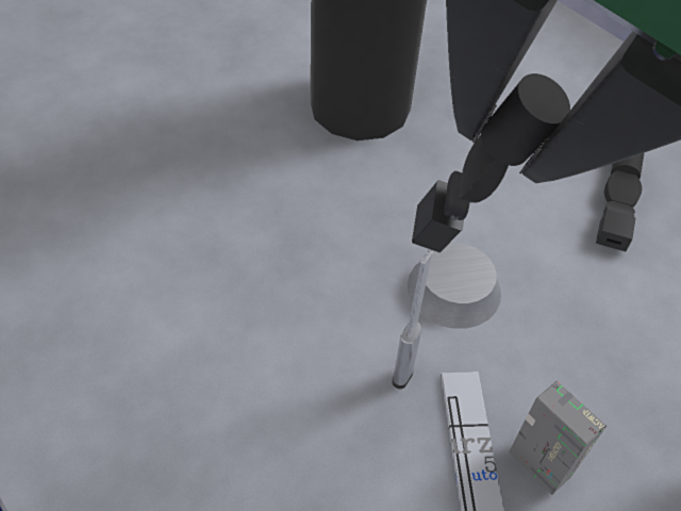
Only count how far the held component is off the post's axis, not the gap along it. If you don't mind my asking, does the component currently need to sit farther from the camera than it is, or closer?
farther
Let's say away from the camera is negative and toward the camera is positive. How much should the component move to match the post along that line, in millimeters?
-11 mm
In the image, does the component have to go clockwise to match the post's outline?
Yes.
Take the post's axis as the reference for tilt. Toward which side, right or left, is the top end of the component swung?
right
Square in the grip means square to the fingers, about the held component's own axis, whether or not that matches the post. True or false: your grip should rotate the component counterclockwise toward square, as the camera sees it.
False
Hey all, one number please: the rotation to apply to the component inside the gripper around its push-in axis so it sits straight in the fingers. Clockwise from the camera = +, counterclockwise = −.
22°
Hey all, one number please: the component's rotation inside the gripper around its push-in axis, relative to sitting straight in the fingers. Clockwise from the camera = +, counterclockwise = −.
-22°
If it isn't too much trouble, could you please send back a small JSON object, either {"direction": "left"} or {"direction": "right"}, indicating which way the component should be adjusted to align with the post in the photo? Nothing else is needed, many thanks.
{"direction": "right"}
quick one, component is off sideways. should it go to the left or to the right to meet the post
to the right
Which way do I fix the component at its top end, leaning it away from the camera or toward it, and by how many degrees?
Away from the camera, 6°
